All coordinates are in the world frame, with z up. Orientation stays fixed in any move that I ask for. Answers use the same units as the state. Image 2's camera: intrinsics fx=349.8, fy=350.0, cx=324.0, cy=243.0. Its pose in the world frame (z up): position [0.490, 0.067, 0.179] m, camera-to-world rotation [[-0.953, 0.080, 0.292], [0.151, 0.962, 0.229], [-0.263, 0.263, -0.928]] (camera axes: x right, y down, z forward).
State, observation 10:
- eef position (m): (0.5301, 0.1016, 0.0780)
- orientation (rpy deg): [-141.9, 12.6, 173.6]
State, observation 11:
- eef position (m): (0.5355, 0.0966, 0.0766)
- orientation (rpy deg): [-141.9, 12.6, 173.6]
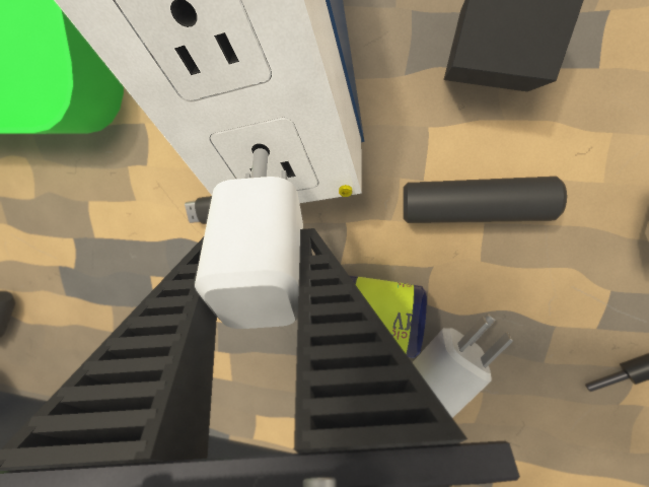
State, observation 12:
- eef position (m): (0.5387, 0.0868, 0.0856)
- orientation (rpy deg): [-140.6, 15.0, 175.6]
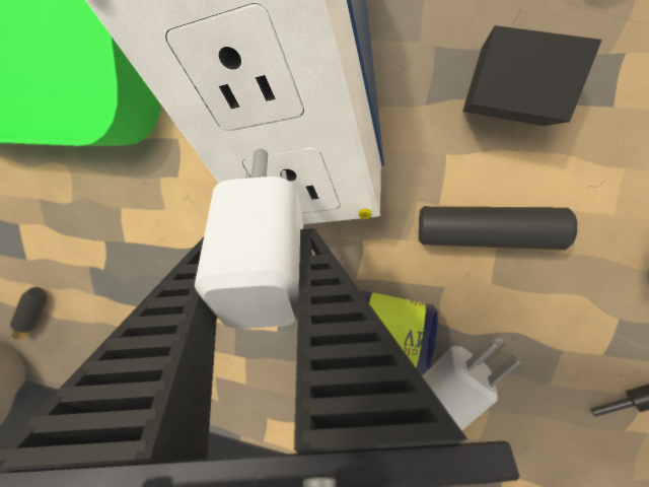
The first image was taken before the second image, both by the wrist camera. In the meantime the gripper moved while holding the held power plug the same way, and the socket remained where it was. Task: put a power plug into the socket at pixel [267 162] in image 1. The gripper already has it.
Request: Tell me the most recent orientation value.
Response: [-140.6, 15.0, 175.6]

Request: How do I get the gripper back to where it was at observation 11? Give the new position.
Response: (0.5355, 0.0966, 0.0766)

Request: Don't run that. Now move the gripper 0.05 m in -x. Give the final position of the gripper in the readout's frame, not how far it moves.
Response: (0.4887, 0.0868, 0.0856)
